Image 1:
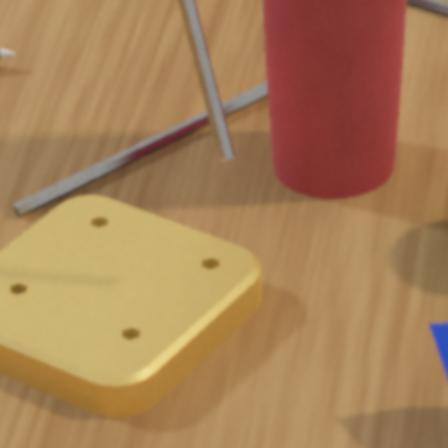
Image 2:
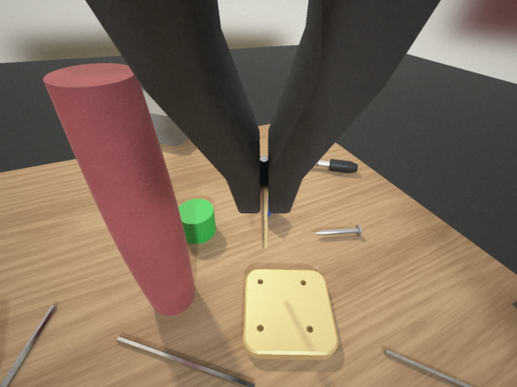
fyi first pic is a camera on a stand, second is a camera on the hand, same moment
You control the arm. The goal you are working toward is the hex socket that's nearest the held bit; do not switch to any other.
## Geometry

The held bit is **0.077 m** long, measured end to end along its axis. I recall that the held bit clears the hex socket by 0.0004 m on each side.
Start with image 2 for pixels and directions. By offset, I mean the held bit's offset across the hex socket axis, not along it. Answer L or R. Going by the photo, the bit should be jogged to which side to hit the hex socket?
L

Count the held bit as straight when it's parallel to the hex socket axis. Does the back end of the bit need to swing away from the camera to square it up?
Yes

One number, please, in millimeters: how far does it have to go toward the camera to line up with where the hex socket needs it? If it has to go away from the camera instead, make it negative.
+5.9 mm

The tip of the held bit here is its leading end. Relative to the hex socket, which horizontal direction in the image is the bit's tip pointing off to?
Right
